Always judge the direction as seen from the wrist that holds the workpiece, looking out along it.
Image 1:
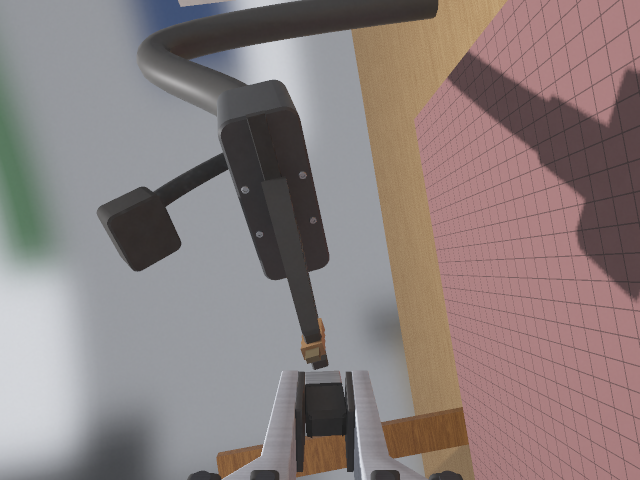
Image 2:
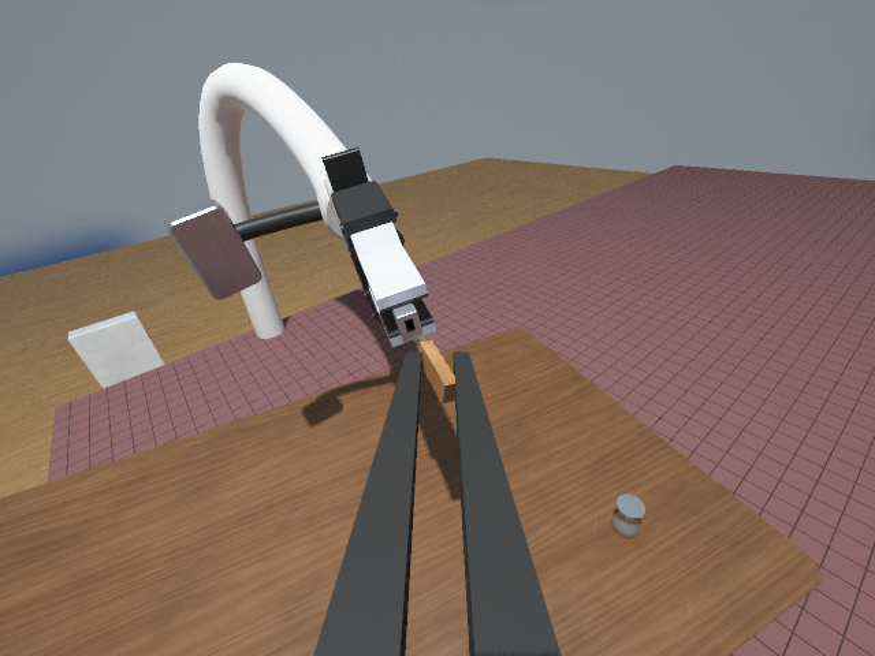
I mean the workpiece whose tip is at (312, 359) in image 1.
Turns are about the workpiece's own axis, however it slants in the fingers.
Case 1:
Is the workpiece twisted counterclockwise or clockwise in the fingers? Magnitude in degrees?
clockwise, 6°
